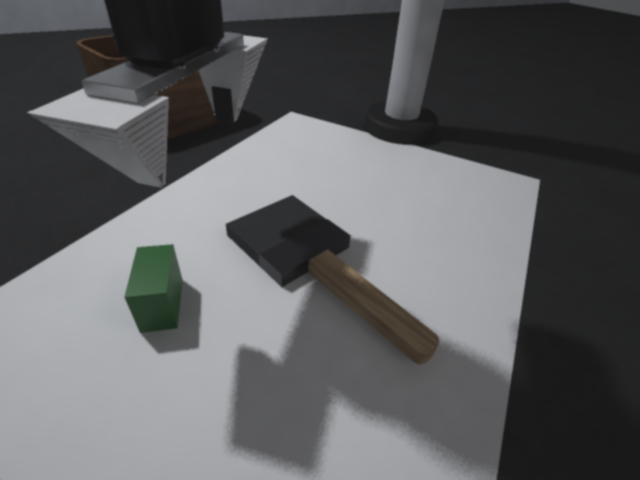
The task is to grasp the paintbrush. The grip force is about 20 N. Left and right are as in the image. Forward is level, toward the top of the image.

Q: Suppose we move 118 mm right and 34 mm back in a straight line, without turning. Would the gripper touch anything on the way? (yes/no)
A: no
